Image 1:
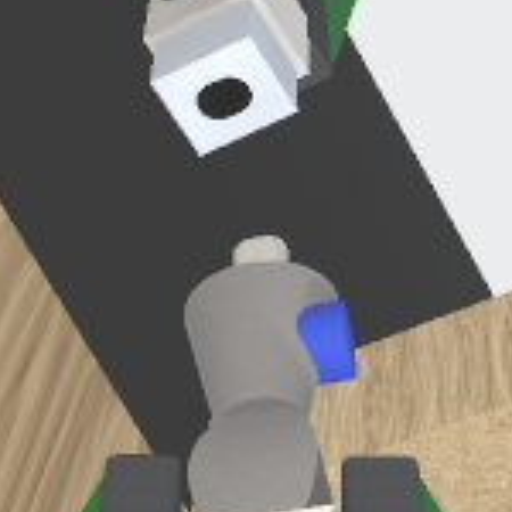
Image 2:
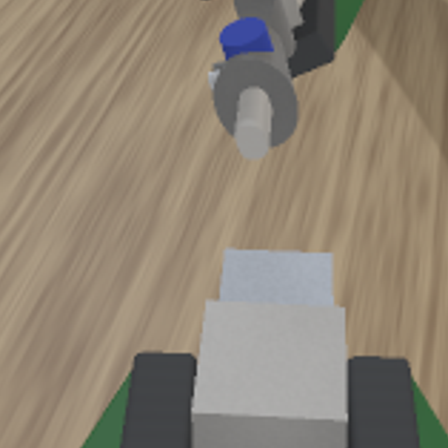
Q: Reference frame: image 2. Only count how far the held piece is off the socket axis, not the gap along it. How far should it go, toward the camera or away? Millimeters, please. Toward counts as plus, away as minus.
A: -3.2 mm
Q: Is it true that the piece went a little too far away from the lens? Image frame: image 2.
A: No
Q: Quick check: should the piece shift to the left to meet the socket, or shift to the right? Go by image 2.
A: It should shift to the right.
